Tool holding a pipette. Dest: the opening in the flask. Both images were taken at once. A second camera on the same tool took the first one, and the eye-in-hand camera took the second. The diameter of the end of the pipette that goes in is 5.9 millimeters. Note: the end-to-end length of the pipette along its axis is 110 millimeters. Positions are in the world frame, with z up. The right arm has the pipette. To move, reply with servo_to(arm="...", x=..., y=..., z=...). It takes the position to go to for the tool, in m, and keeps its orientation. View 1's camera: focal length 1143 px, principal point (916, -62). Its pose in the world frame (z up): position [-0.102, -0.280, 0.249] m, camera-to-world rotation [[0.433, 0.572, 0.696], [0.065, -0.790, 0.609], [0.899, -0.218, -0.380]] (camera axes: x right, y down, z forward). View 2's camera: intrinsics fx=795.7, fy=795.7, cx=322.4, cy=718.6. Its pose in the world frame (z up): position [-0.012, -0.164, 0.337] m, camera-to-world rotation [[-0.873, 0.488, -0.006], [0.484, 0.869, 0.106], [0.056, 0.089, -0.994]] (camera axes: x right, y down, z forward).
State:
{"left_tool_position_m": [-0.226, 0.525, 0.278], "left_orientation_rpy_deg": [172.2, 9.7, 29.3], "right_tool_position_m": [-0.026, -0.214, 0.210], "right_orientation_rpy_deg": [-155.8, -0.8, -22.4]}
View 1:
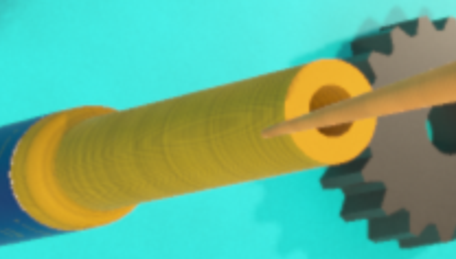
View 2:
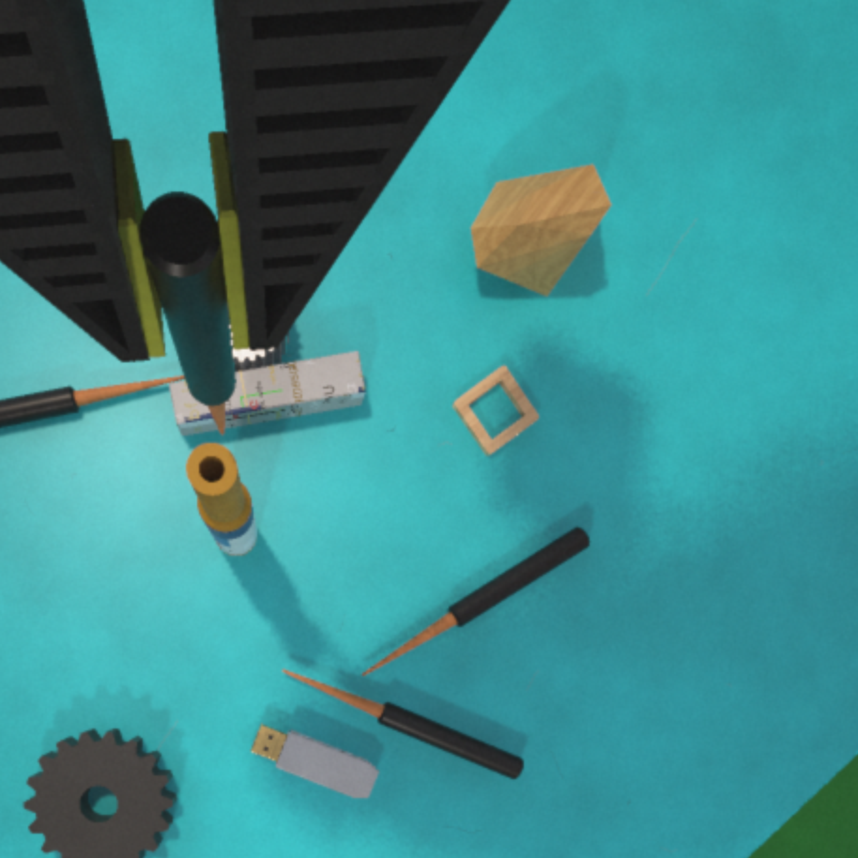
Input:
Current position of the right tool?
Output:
[-0.026, -0.214, 0.210]
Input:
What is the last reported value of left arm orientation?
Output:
[172.2, 9.7, 29.3]
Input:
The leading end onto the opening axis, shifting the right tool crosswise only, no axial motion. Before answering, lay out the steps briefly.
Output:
Now at [-0.026, -0.214, 0.210]
Move by [0.007, 0.007, 0.000]
x: -0.026 + 0.007 = -0.019
y: -0.214 + 0.007 = -0.207
z: 0.210 + 0.000 = 0.210
So: servo_to(arm="right", x=-0.019, y=-0.207, z=0.210)
